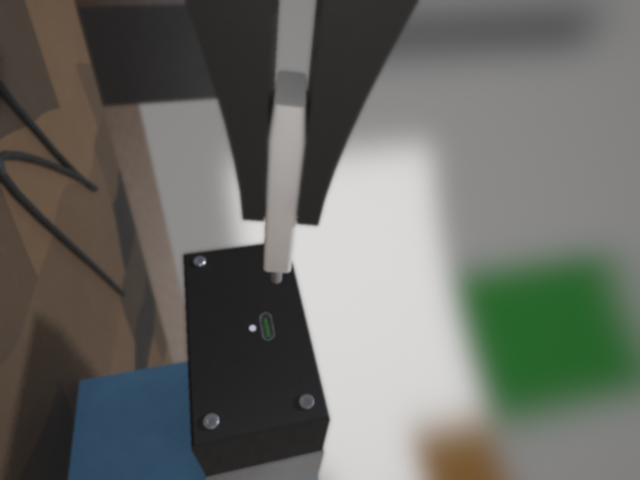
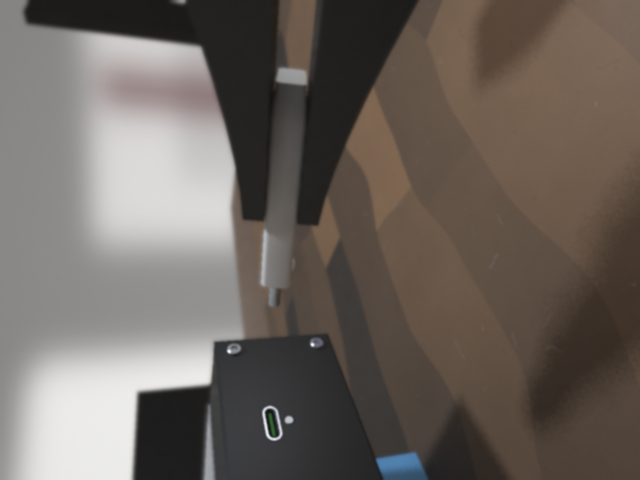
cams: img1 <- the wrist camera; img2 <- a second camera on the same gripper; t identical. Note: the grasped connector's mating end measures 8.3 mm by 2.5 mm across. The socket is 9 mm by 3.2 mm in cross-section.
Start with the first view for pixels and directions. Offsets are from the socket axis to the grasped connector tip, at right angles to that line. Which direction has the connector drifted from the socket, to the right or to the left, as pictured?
It has drifted to the right.
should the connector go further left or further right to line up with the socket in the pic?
further left
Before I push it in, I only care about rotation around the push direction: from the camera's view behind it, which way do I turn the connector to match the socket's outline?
Counterclockwise
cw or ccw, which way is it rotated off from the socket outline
cw
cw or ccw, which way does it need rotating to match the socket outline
ccw
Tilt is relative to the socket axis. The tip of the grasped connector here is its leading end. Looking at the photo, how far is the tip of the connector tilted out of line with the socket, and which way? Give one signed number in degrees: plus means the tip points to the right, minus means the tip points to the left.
-3°
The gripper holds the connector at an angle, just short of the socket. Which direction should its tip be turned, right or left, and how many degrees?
Right, 3 degrees
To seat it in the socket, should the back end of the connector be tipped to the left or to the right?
left
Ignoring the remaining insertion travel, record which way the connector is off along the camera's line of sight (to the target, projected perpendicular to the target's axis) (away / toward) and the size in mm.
Toward, 5.8 mm
